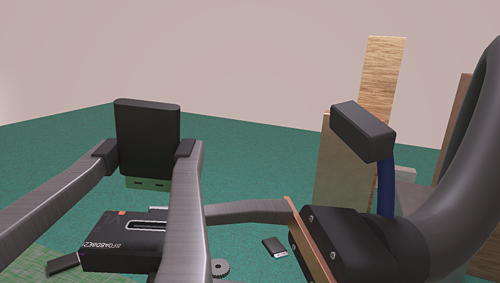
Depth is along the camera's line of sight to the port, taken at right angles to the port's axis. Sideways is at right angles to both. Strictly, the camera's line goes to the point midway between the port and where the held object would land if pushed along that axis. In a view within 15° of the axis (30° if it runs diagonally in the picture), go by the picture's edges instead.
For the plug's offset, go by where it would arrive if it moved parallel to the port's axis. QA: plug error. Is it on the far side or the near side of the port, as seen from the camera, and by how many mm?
Far side, 5 mm
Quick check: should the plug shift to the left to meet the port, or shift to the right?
It should shift to the left.
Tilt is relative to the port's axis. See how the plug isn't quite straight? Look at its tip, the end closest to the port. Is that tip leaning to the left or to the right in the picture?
Left
